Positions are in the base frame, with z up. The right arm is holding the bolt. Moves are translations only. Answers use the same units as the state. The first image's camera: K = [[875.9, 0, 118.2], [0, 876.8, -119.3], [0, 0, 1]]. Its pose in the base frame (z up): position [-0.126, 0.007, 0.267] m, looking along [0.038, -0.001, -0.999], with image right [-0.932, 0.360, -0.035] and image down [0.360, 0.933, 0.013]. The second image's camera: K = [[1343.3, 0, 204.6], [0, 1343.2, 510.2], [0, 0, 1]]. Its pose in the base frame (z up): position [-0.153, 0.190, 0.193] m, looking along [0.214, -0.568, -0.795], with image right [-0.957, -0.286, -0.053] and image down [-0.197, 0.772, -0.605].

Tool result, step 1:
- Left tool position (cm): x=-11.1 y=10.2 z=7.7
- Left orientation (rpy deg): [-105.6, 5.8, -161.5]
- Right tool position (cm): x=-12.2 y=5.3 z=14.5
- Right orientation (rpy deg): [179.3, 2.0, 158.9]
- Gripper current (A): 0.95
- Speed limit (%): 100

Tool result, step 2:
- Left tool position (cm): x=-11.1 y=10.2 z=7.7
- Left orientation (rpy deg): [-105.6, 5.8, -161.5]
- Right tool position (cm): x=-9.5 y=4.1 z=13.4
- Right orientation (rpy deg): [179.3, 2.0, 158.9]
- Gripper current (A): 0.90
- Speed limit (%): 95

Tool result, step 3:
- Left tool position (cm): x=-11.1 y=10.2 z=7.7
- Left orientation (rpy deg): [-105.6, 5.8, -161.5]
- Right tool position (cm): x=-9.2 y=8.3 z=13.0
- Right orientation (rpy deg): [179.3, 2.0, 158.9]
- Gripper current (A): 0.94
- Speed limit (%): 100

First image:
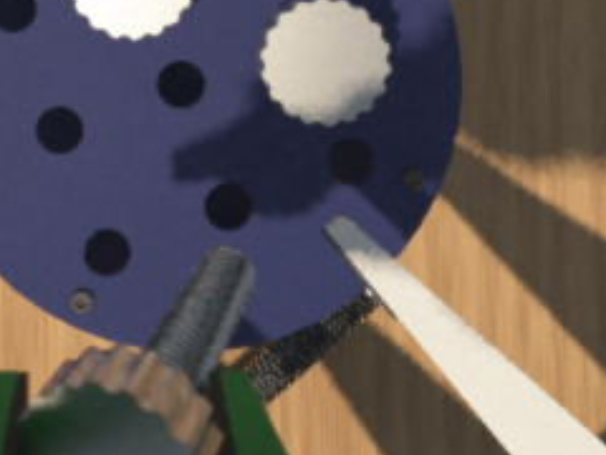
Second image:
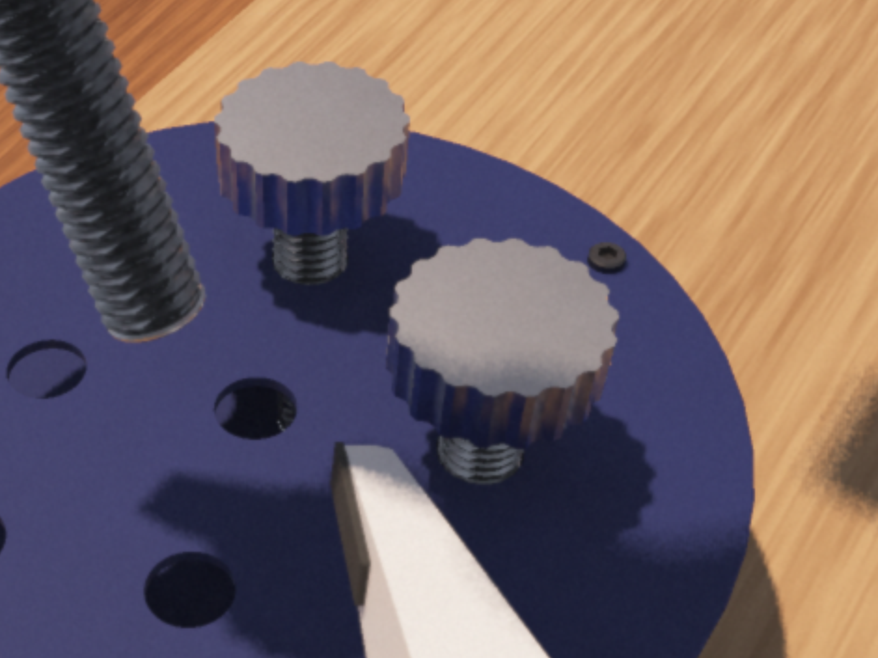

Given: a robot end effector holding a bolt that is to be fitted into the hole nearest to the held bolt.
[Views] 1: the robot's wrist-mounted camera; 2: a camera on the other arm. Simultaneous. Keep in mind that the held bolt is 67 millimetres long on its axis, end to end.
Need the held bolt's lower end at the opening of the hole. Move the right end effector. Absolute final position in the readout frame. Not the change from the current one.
x=-9.5 y=8.8 z=8.4

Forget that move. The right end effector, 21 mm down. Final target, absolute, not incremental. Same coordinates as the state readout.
x=-9.2 y=8.3 z=10.9
